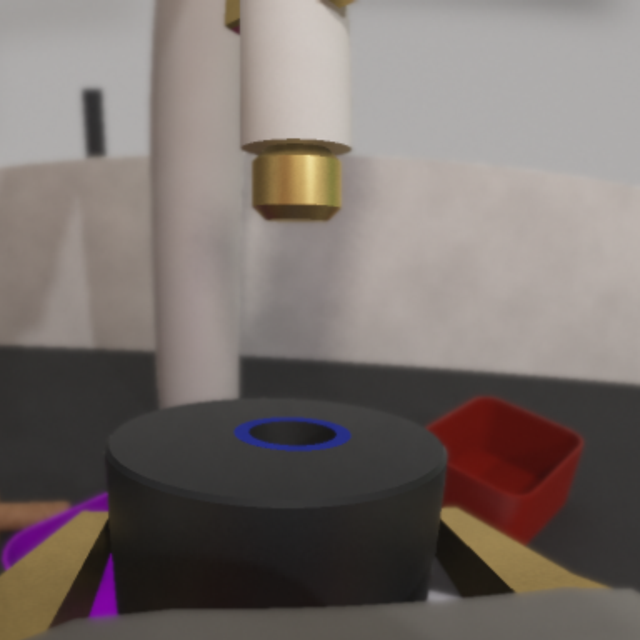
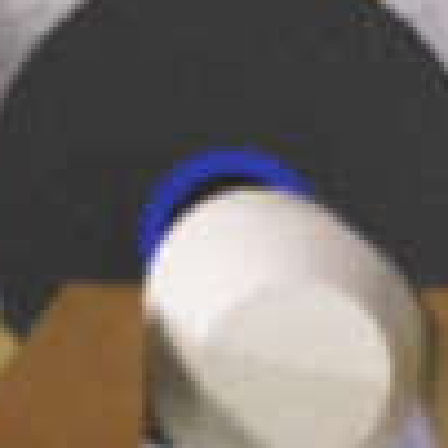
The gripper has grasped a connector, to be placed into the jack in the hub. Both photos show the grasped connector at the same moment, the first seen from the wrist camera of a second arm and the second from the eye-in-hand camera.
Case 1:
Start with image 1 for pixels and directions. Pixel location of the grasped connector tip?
(296, 221)
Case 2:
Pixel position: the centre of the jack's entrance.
(292, 432)
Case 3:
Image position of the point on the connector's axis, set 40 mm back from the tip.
(294, 24)
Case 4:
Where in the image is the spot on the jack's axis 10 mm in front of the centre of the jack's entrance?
(294, 383)
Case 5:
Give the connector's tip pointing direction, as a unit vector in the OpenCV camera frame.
[0.00, 0.97, 0.24]
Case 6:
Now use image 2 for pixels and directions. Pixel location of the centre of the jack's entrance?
(231, 239)
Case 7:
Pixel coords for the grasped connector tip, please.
(250, 281)
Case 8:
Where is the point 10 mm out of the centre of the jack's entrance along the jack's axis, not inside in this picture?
(235, 248)
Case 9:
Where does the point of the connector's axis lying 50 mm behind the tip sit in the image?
(289, 367)
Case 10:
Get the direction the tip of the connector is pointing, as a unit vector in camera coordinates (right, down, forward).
[-0.01, 0.05, 1.00]
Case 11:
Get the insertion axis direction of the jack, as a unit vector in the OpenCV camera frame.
[-0.01, 0.05, 1.00]
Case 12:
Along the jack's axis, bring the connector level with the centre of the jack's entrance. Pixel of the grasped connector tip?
(230, 239)
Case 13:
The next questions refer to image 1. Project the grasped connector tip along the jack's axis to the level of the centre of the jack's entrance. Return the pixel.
(292, 432)
